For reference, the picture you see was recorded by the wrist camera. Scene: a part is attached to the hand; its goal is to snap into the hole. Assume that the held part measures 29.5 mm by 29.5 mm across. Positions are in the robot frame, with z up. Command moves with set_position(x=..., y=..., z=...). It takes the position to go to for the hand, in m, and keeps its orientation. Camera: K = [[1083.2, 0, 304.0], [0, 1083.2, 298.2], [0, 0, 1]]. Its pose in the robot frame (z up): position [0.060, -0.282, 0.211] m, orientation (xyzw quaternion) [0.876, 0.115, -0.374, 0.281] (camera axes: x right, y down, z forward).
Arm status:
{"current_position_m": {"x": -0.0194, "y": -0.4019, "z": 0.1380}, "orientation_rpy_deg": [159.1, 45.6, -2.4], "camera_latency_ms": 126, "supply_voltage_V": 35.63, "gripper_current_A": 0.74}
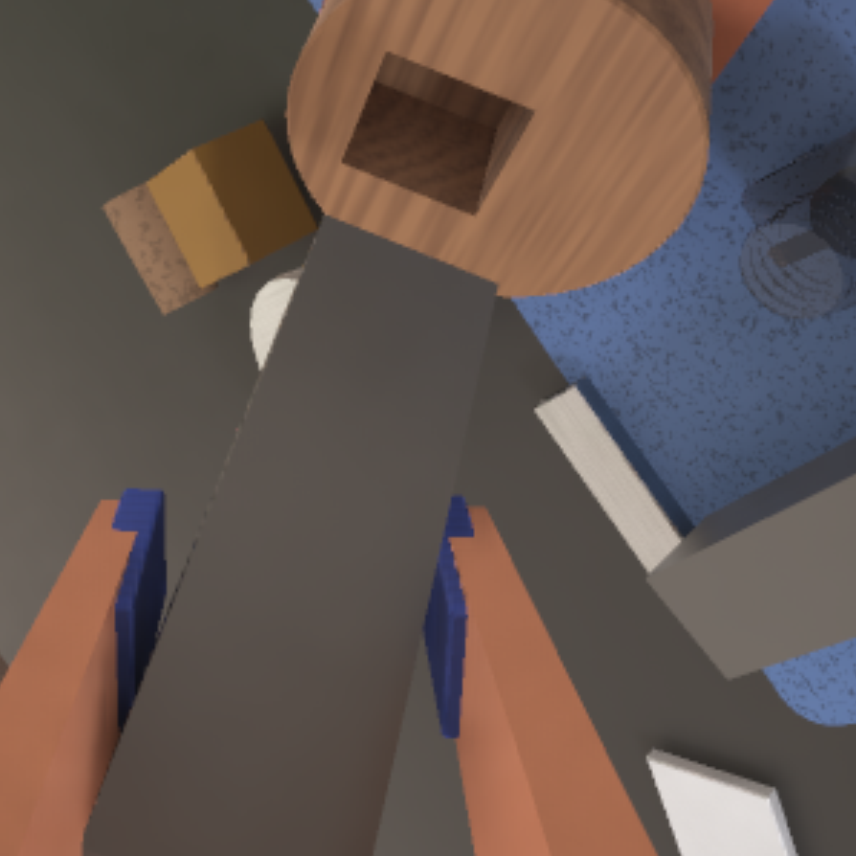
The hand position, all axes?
{"x": -0.0194, "y": -0.4019, "z": 0.1380}
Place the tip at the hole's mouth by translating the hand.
set_position(x=-0.0410, y=-0.3930, z=0.1009)
